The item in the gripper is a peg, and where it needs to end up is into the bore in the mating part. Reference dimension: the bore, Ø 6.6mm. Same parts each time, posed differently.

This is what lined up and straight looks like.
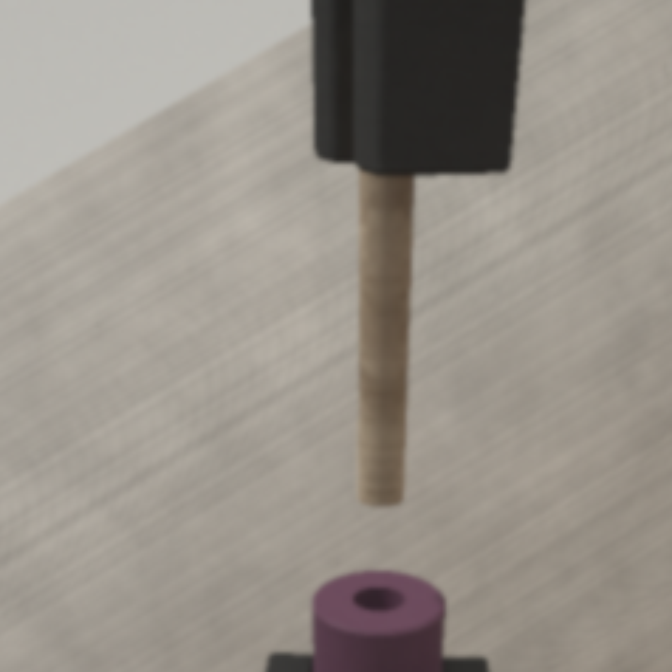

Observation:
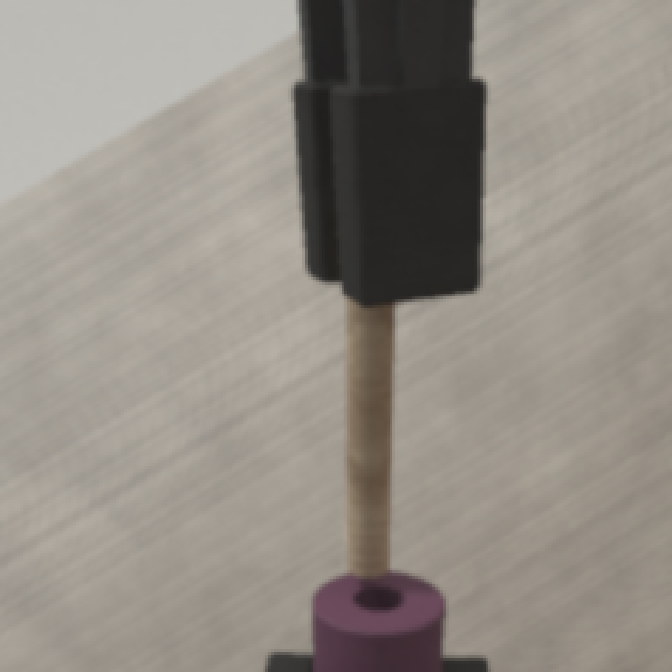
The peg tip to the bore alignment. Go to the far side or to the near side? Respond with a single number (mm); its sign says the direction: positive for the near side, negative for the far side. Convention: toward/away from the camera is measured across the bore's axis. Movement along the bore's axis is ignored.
4
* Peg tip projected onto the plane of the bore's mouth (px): [367, 582]

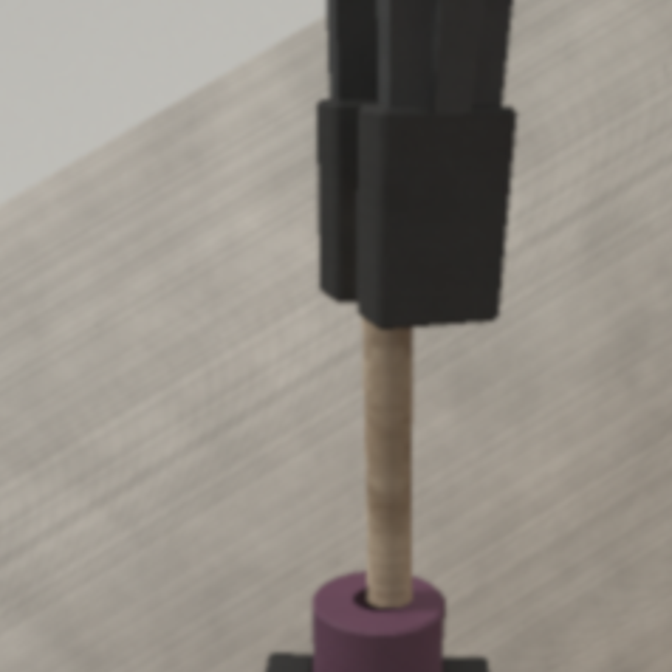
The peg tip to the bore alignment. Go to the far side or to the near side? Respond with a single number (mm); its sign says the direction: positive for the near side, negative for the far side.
-1
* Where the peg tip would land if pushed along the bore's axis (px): [389, 601]

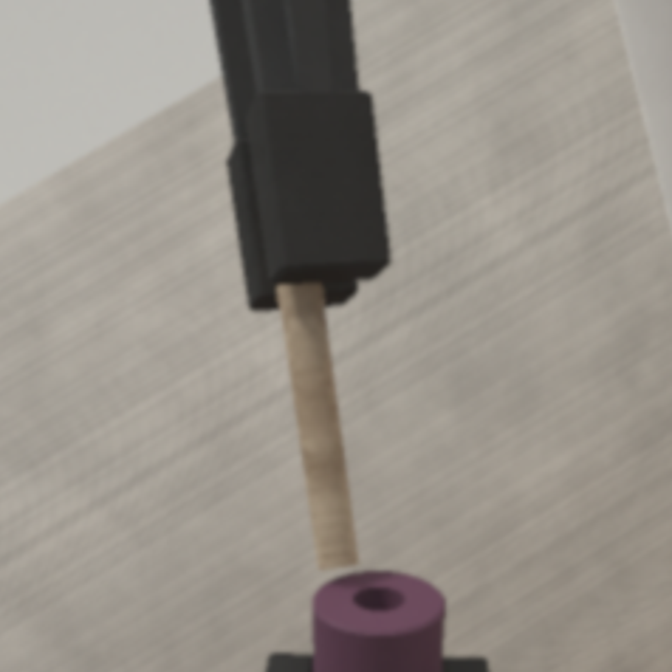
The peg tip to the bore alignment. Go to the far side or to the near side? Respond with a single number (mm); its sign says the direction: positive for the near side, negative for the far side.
5
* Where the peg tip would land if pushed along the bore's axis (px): [338, 578]

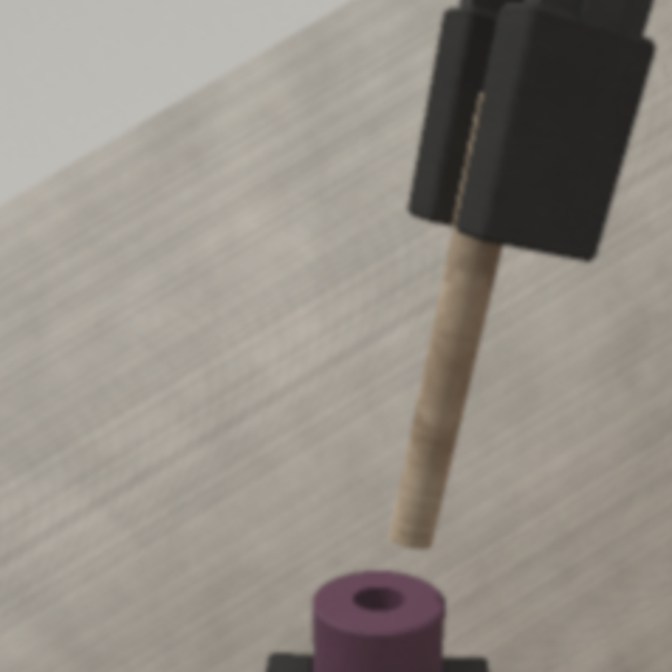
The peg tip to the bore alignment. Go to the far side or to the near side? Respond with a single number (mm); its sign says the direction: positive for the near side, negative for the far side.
0
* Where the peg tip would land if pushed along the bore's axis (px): [407, 598]

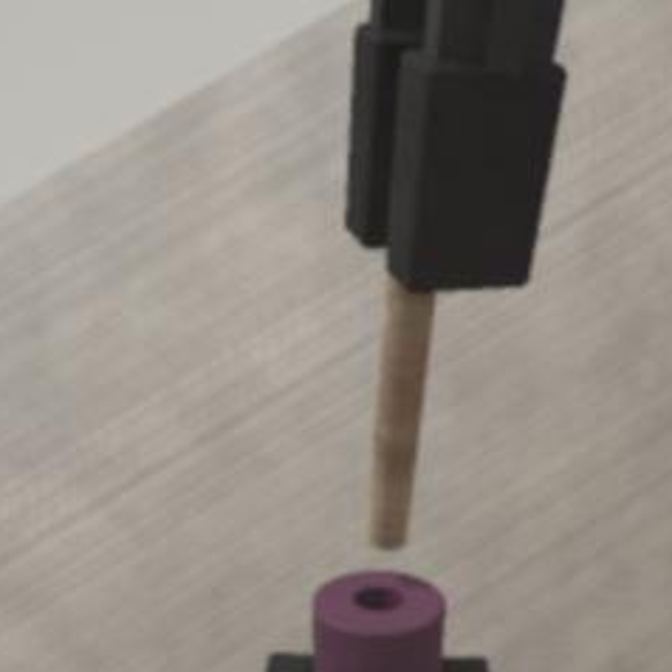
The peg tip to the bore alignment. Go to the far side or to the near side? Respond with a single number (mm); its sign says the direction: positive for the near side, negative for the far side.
6
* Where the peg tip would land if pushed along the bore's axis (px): [385, 578]

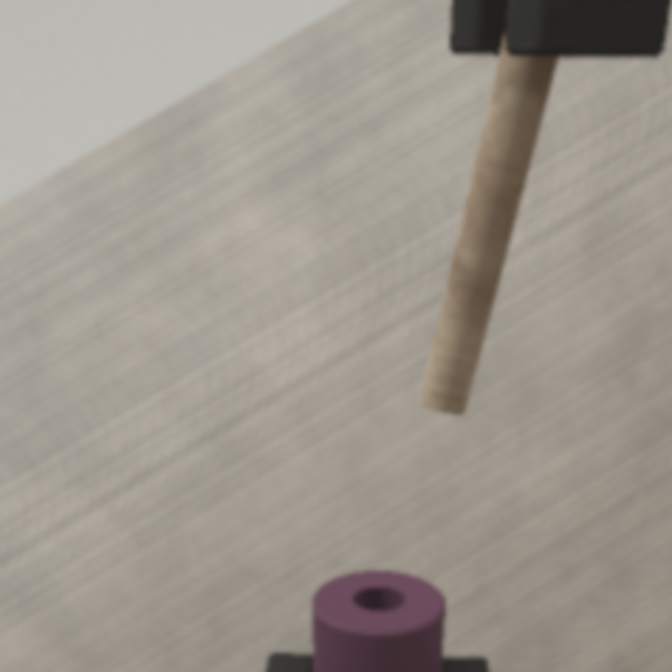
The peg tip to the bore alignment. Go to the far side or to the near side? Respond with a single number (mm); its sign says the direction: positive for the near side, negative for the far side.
3
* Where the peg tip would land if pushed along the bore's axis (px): [431, 589]
